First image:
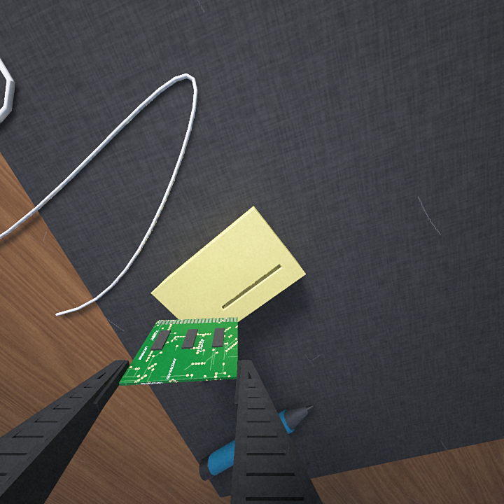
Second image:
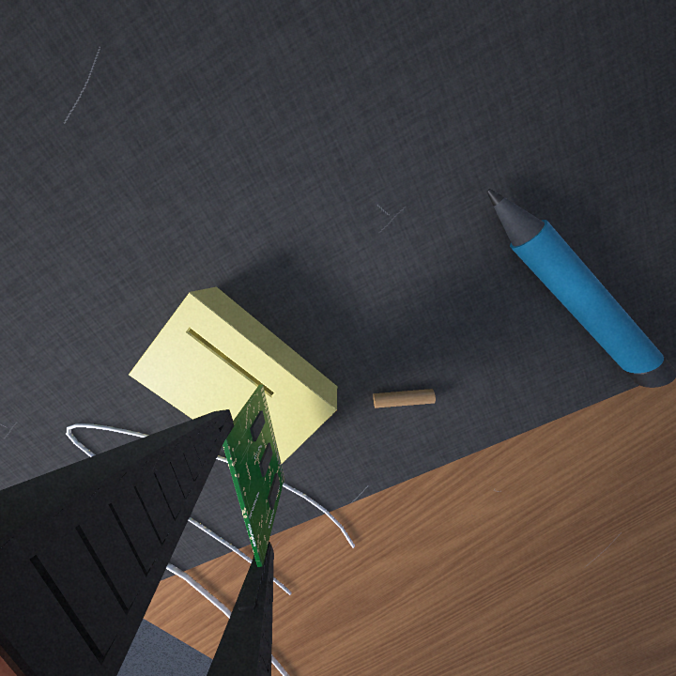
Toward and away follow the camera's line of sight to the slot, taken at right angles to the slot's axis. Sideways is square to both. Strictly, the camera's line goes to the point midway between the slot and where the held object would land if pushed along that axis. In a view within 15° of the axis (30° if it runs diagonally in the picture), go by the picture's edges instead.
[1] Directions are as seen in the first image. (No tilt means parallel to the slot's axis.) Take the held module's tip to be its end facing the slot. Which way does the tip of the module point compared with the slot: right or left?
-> Left
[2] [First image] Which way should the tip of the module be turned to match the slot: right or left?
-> Right
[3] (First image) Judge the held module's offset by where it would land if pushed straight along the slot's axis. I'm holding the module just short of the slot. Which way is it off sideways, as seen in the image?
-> Left.
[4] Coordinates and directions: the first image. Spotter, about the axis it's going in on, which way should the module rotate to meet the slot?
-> Counterclockwise
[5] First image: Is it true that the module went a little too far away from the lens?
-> Yes
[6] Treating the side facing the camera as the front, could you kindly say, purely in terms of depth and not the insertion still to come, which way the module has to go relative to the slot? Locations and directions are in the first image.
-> Toward the front
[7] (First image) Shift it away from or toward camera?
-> Toward
